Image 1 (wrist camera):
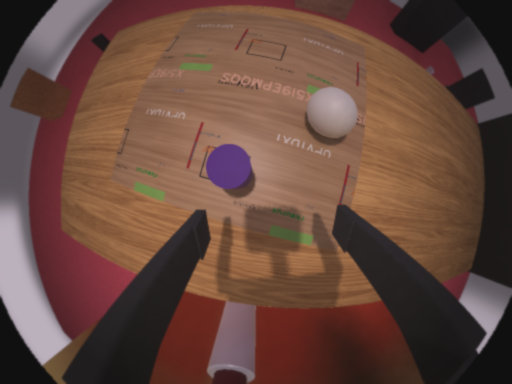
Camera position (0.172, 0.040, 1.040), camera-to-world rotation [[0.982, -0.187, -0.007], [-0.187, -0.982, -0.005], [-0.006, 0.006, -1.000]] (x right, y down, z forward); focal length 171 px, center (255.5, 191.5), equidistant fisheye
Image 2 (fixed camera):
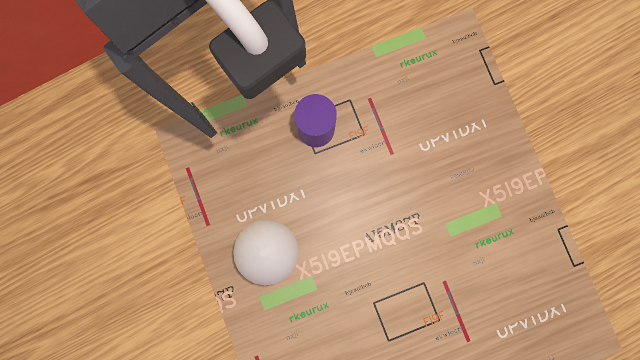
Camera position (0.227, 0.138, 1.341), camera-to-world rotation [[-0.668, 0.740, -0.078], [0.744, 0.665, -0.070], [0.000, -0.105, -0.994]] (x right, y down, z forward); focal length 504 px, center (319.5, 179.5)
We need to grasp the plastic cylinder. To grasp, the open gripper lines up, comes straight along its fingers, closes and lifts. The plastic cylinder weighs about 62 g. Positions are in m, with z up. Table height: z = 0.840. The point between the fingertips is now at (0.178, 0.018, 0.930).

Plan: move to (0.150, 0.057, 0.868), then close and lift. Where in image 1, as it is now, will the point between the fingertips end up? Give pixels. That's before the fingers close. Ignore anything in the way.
(233, 178)

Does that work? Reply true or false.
true

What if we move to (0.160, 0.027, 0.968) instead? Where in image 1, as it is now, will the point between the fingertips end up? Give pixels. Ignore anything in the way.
(236, 226)

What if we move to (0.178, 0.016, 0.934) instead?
(274, 227)
